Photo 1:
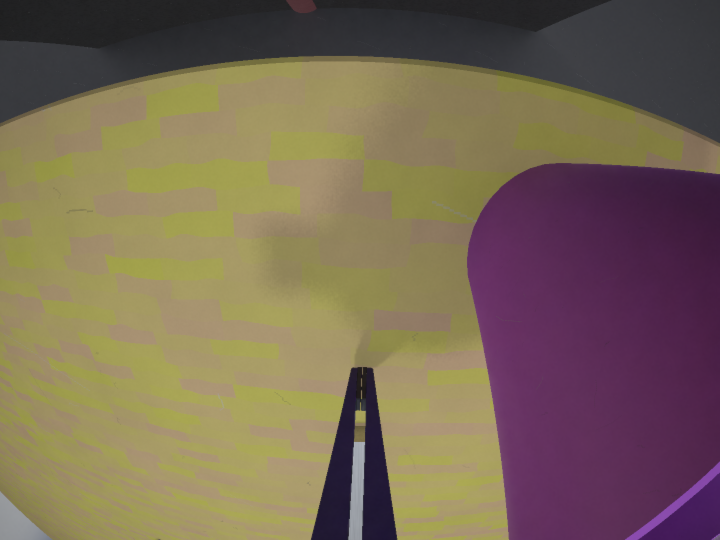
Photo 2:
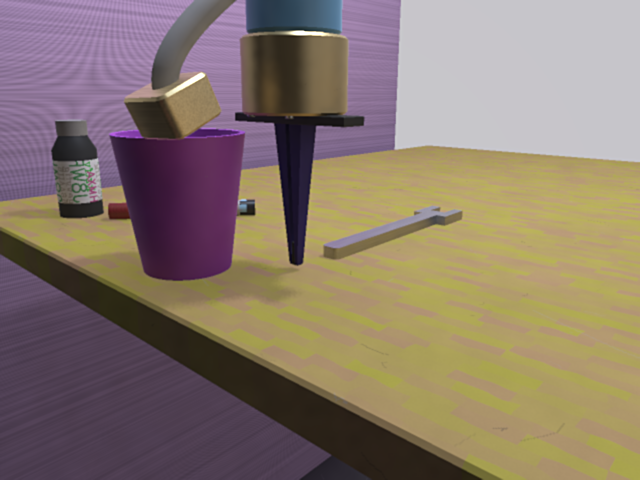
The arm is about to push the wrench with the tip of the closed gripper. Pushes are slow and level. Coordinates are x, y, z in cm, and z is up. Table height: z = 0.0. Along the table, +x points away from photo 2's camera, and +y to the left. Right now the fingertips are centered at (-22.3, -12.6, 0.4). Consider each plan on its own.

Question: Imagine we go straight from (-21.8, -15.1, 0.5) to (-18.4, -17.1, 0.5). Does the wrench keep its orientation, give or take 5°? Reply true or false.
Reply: true

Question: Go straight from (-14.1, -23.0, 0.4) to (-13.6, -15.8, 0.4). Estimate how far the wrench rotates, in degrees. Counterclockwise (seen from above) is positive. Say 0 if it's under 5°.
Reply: -23

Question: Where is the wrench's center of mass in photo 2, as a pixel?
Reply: (401, 227)

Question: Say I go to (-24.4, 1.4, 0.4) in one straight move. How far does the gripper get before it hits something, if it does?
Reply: About 2.2 cm

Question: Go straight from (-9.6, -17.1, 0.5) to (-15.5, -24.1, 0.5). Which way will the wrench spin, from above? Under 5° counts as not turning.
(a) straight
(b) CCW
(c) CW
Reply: b

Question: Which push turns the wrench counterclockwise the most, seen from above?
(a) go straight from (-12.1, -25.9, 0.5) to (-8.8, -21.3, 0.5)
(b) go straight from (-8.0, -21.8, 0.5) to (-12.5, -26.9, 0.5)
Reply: (a)

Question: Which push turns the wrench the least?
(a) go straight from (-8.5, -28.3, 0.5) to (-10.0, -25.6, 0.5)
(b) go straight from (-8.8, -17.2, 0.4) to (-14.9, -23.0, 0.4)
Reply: (a)

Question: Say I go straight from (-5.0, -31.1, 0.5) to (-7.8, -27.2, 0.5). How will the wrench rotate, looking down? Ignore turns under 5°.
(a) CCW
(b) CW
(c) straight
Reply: c

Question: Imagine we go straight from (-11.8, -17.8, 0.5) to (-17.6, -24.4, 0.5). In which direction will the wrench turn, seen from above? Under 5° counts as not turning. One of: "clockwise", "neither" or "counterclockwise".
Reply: counterclockwise

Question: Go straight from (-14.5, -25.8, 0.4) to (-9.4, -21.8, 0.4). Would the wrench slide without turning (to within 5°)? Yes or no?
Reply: No
